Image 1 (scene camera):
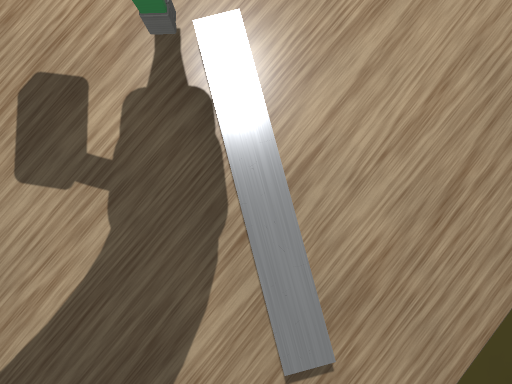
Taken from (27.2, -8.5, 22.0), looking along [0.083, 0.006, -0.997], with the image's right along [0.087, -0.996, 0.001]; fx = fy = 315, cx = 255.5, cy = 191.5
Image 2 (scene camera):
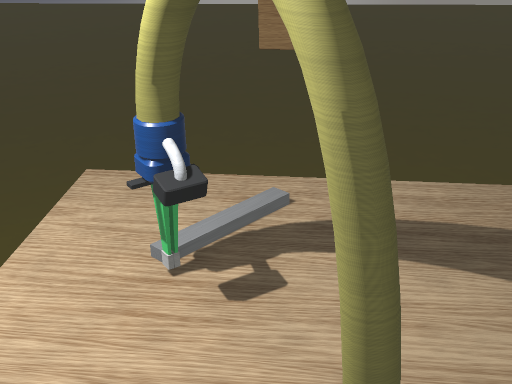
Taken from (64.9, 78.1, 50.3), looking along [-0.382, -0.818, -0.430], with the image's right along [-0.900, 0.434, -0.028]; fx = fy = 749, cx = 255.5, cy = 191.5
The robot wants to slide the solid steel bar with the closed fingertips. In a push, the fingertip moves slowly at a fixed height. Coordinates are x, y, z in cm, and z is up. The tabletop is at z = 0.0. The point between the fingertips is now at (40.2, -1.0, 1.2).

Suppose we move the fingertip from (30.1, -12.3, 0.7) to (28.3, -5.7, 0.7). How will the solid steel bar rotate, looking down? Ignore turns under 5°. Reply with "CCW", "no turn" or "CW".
CW
